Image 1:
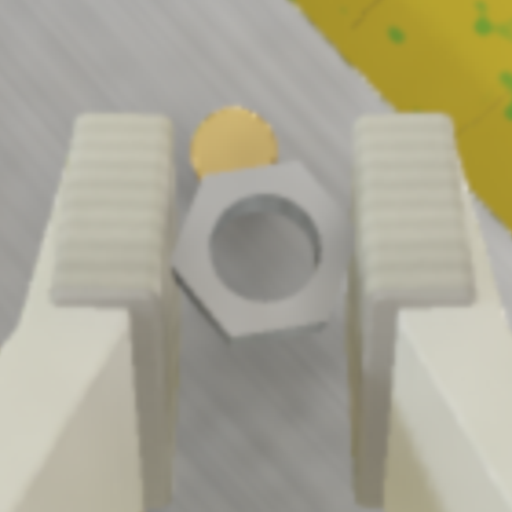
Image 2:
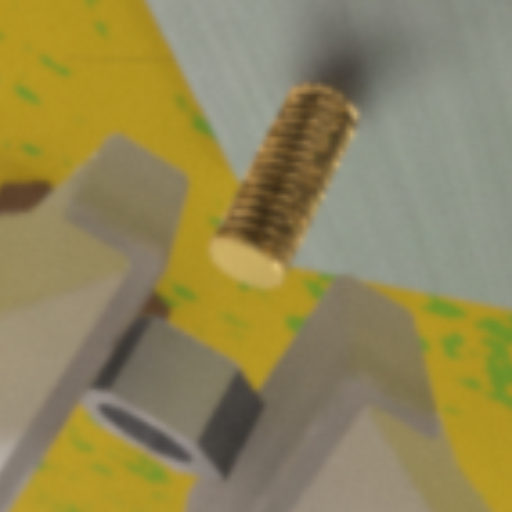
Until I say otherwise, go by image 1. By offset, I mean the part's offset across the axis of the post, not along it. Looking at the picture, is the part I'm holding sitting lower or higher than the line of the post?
lower
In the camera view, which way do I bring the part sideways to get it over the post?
To the left
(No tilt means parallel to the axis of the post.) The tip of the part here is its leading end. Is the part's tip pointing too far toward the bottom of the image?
Yes
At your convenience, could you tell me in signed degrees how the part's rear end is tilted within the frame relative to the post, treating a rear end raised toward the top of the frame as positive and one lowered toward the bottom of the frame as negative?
+7°
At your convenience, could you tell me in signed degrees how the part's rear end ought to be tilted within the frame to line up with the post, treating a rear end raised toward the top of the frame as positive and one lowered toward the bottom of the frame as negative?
-7°
